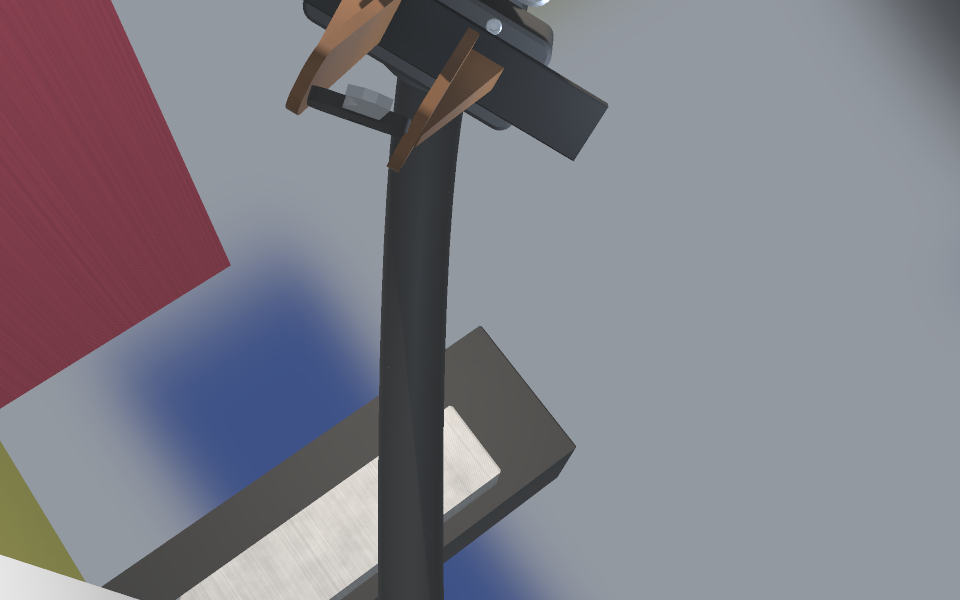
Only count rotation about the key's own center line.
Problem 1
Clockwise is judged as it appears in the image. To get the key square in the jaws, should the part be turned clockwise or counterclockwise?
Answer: Clockwise
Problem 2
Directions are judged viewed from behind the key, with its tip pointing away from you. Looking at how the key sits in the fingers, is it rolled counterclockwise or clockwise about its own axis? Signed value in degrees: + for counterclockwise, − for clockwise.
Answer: -12
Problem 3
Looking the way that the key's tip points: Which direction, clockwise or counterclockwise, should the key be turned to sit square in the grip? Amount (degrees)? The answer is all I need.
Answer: Counterclockwise, 12°
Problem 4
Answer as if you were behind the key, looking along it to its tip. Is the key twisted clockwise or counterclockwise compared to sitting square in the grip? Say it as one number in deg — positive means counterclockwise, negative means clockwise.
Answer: -12
